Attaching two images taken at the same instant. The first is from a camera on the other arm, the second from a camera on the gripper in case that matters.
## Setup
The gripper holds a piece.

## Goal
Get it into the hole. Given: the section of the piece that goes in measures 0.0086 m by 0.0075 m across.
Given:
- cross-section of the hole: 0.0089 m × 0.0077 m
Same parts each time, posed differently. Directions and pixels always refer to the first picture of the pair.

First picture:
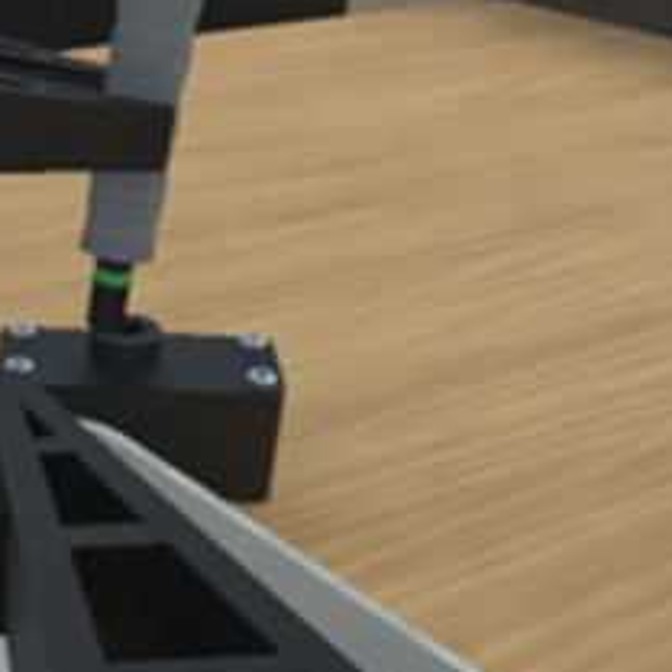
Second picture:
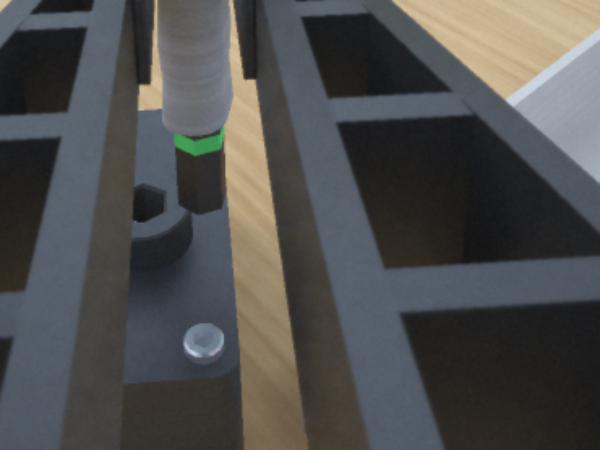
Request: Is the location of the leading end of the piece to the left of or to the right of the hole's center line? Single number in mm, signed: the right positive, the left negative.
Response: -4.9
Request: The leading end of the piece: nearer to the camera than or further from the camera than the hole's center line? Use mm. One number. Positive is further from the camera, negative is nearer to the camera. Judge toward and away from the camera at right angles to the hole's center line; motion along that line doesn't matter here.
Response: -11.0
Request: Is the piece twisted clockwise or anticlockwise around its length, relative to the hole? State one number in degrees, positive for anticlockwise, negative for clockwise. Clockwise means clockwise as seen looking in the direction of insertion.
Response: -12
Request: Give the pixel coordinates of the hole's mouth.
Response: (125, 327)

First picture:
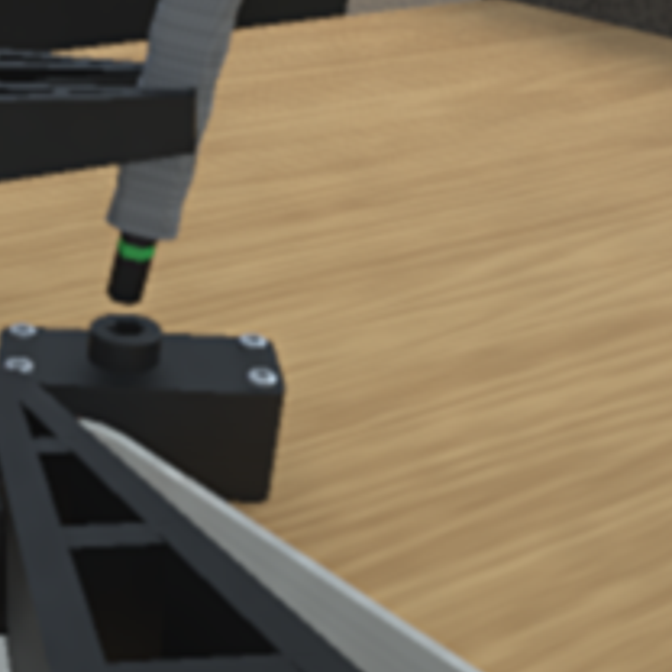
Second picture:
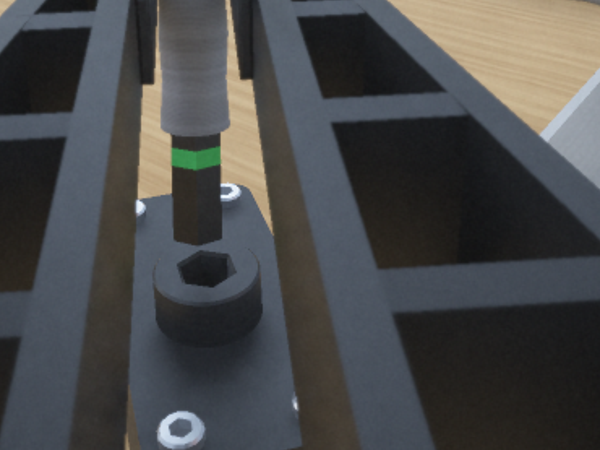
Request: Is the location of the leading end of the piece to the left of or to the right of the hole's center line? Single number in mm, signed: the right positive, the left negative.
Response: -1.1
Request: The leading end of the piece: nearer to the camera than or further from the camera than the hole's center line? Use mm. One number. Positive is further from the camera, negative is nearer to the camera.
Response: 1.1
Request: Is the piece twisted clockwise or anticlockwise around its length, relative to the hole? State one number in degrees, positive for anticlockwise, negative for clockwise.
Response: -10
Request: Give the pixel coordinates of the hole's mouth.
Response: (125, 327)
